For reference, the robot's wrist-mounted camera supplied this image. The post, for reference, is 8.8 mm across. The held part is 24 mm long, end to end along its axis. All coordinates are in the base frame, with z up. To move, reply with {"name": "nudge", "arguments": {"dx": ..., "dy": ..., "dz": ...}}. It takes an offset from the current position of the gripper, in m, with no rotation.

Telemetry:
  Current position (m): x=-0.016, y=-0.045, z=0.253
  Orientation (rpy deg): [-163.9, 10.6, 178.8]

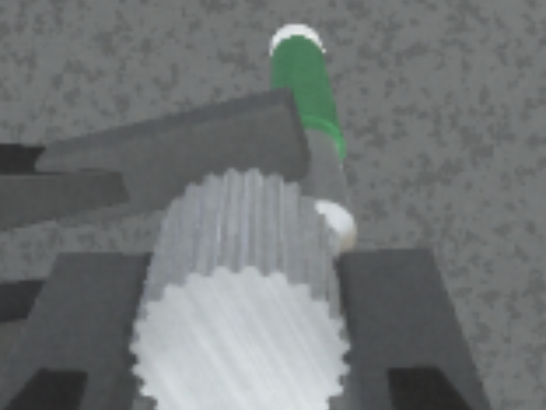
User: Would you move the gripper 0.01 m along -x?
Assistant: {"name": "nudge", "arguments": {"dx": -0.010, "dy": 0.000, "dz": 0.000}}
